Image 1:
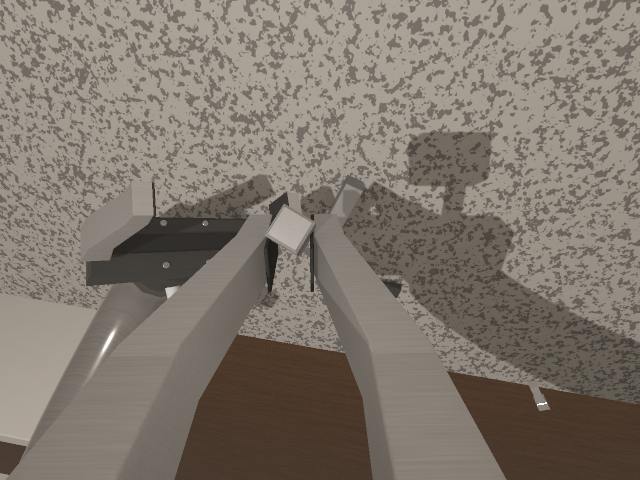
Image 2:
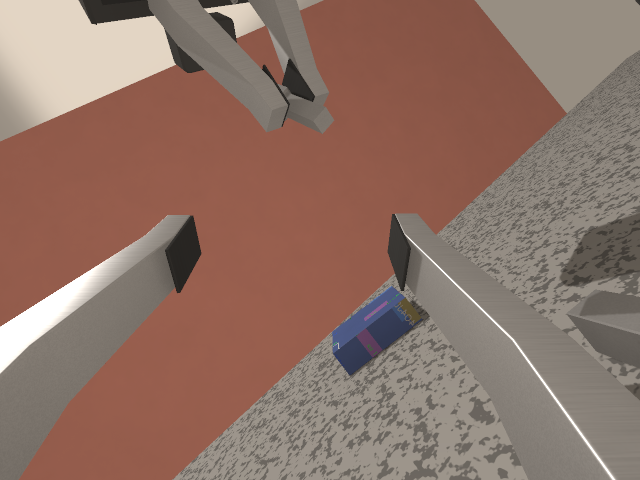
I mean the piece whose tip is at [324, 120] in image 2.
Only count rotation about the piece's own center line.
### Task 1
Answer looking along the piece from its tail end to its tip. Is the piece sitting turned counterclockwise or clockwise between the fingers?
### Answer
Clockwise

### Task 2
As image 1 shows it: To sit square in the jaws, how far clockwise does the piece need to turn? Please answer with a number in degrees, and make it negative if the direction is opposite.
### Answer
-31

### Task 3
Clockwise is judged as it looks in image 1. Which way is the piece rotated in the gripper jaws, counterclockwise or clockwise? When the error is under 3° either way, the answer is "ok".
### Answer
Clockwise

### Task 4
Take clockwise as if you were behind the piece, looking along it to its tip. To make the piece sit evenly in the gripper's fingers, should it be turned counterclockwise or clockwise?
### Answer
Counterclockwise
